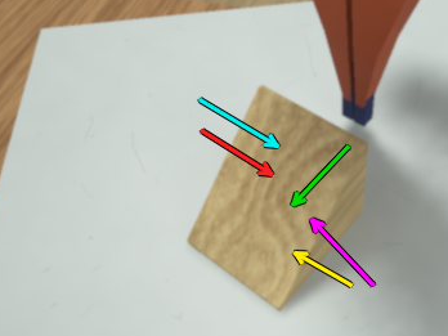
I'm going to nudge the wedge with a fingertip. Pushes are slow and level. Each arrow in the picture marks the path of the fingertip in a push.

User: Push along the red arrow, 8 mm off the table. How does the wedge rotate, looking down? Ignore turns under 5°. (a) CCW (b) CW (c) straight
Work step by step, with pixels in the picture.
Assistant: The push goes from (202, 131) to (271, 173).
In the picture, it goes mostly right.
The center of mass is at (286, 193). Projected to the push's height, it's at (288, 204).
The push's line passes above the center of mass.
Pushing right, above the center of mass, turns it clockwise.
Answer: b
